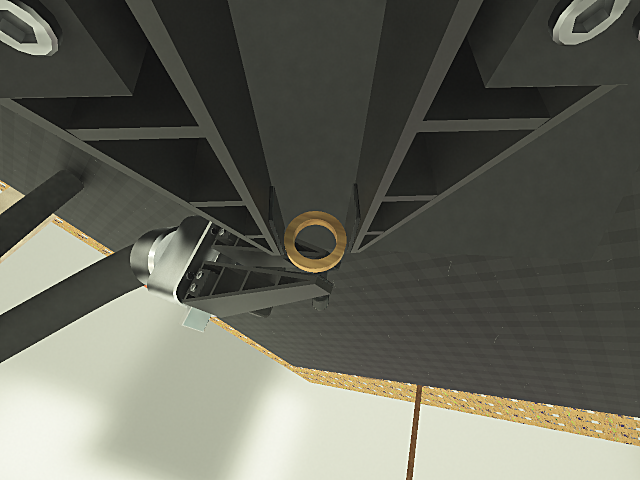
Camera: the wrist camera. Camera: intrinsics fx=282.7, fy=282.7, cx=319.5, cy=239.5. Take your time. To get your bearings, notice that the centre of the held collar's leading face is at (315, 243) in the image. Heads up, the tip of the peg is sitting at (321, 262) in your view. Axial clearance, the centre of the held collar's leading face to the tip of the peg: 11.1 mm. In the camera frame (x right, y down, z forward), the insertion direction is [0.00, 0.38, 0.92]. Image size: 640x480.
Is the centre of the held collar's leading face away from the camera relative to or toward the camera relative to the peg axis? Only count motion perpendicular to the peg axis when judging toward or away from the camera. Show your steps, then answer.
Leading end at (315, 243), peg at (321, 262)
Gap along the axis ≈ 11.1 mm
Pushed straight on, it lands at (315, 252)
Its miss has a component of 10.0 px away from the camera
Scale that way ≈ 2.16 px/mm
Offset = 10.0 / 2.16 = 4.6 mm
Final answer: away
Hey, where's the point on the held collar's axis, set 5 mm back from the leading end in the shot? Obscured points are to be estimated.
(315, 238)
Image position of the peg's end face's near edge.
(321, 270)
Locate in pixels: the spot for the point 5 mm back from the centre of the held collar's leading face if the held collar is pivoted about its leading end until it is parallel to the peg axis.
(315, 238)
